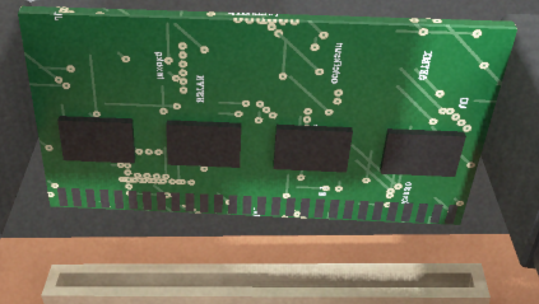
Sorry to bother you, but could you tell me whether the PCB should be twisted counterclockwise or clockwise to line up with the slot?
Clockwise
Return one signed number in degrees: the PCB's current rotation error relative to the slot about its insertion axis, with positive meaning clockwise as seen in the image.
-2
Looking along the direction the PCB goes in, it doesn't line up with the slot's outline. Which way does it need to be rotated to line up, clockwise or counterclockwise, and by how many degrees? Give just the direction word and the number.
clockwise 2
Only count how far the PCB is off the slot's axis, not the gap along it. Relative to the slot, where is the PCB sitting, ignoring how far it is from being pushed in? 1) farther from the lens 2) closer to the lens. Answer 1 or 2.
1
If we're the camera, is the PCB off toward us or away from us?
away from us
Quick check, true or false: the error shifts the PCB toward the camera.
False
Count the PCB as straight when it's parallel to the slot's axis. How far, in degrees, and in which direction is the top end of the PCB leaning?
7° to the right
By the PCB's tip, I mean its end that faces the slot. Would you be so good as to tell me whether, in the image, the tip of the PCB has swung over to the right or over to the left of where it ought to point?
It has swung 7° over to the left.
